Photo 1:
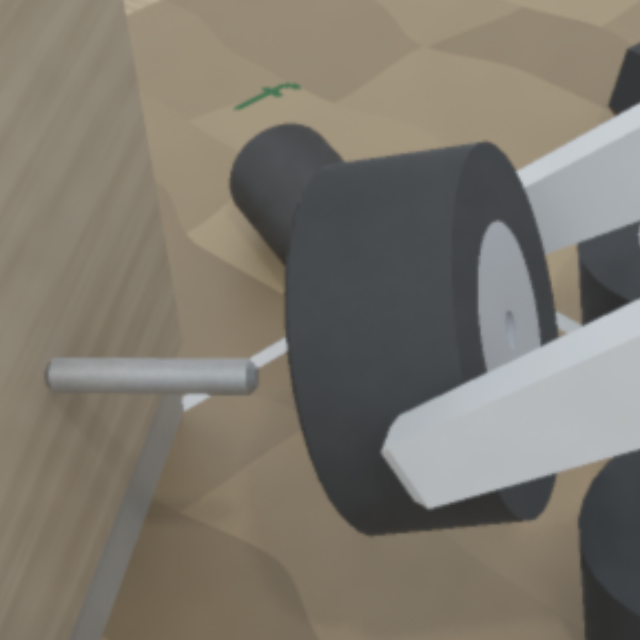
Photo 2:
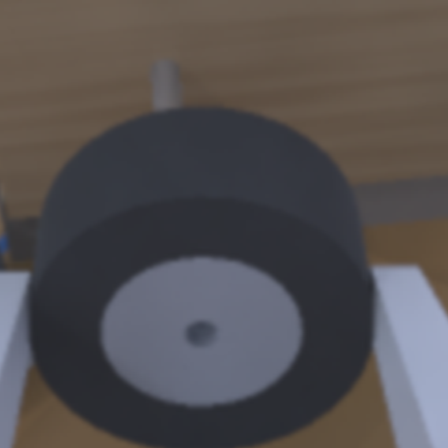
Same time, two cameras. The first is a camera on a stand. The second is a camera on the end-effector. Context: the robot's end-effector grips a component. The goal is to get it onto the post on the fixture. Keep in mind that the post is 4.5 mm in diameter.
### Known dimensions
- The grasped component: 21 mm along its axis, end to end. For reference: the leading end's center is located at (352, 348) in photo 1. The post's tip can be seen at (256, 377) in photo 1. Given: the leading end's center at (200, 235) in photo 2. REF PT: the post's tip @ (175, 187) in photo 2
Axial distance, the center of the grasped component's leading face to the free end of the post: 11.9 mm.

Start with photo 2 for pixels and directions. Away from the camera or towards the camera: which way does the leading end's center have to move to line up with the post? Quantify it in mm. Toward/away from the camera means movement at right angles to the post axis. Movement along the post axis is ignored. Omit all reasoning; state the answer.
Away, 2 mm
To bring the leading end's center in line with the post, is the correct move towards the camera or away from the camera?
Away
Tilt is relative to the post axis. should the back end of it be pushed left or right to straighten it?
right
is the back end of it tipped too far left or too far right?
left
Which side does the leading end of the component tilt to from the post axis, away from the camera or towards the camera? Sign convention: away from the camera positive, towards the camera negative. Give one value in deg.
10.8
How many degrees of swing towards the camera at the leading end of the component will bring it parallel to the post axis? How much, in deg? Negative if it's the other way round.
10.8
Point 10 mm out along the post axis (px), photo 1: (334, 378)
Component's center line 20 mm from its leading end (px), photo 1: (504, 330)
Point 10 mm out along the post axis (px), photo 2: (179, 237)
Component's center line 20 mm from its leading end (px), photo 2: (201, 330)
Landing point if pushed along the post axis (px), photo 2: (194, 175)
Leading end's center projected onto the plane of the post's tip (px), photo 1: (259, 347)
